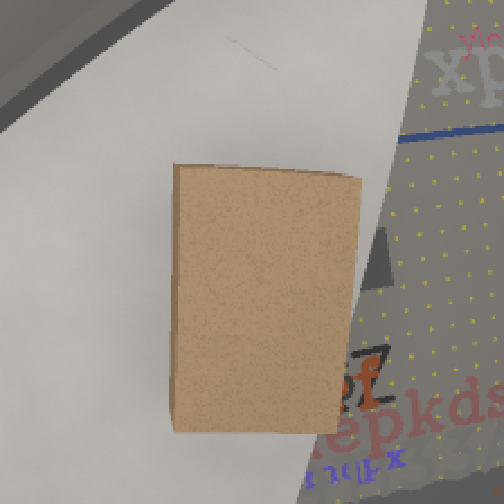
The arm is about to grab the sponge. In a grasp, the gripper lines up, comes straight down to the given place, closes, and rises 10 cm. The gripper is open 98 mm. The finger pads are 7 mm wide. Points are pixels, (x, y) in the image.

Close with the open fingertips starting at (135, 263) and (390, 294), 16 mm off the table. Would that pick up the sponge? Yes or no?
No
